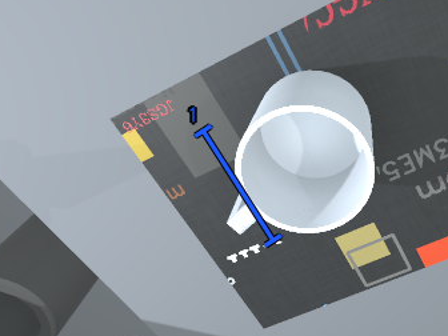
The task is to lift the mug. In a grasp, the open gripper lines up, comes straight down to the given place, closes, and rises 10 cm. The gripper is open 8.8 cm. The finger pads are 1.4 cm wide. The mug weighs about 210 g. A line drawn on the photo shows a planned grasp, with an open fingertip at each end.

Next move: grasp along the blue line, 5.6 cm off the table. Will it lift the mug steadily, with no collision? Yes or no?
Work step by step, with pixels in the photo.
Open fingertips: (203, 130) and (273, 240)
Way in: clear.
The fingers overlap it by 1.2 cm from their tips.
Width at the pads: 1.2 cm
Once gripped, the pads press on it head-on.
Weight: about 210 g
Center of mass: (304, 150), 4.8 cm horizontally from the middle of where it's gripped
The pads can hold that.
Answer: Yes
